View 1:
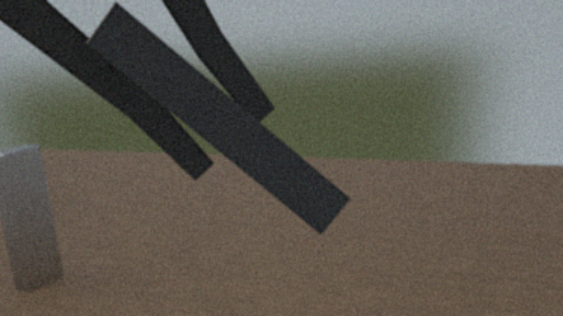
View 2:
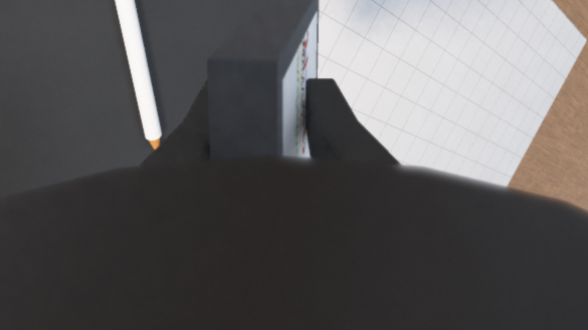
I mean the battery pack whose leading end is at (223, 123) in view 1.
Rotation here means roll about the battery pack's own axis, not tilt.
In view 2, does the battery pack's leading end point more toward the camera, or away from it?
Away

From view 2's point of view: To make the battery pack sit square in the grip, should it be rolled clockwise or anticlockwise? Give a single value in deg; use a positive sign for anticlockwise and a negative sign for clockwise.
10

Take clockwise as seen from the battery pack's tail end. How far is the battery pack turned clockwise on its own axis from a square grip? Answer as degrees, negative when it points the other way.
10

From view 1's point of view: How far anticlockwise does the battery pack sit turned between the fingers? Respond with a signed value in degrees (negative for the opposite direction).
10
